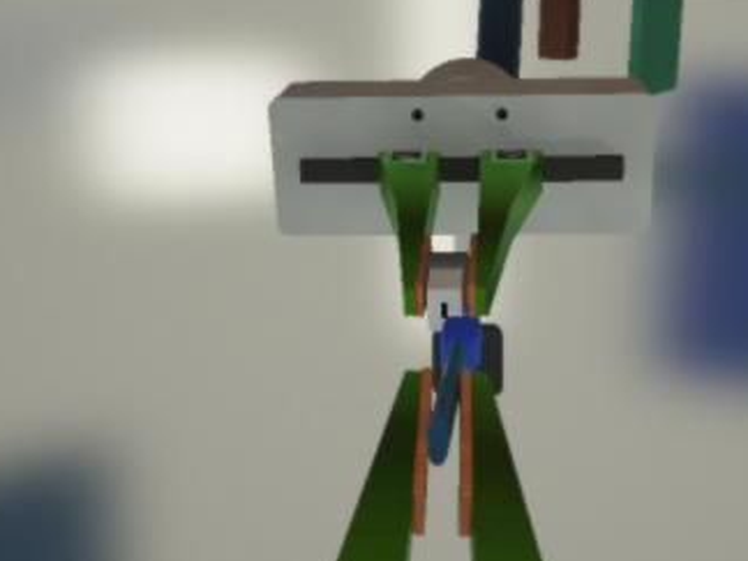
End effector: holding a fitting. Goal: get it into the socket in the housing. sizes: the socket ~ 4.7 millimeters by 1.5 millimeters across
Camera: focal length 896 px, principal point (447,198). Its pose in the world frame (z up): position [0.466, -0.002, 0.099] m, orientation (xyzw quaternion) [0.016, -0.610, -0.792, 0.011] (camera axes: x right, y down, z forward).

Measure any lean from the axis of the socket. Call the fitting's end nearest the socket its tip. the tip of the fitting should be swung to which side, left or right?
left

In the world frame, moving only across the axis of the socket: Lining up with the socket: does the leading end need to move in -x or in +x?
+x

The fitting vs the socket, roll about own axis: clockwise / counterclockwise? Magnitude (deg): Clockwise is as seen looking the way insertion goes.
Hard to tell from this view: probably between 23° clockwise and 16° counterclockwise. I'd look again from closer, or from another side.

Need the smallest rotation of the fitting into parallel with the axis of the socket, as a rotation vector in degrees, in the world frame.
[-6, -1, -3]

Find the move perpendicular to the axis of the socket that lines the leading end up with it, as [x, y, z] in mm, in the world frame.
[6.5, 0.5, 0.0]

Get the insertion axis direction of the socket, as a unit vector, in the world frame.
[-0.08, 0.99, -0.07]

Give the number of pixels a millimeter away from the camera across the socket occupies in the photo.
3.4

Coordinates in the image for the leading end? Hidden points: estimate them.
(468,311)

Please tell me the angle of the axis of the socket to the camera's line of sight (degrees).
26

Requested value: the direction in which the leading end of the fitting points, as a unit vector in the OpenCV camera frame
[0.10, -0.22, 0.97]

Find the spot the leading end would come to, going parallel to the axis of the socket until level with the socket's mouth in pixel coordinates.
(468,311)

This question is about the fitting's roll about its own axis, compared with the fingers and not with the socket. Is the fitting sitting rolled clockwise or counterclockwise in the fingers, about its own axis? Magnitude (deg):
Can't tell exactly from this view: probably between 10° clockwise and 29° counterclockwise. A closer look or another angle would help.

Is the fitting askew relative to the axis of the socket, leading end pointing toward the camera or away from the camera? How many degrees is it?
6° away

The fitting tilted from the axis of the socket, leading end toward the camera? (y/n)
No

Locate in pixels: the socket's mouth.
(444,310)

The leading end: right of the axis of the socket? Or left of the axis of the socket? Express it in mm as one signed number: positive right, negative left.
+7

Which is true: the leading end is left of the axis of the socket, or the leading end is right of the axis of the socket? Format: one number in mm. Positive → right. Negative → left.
+7
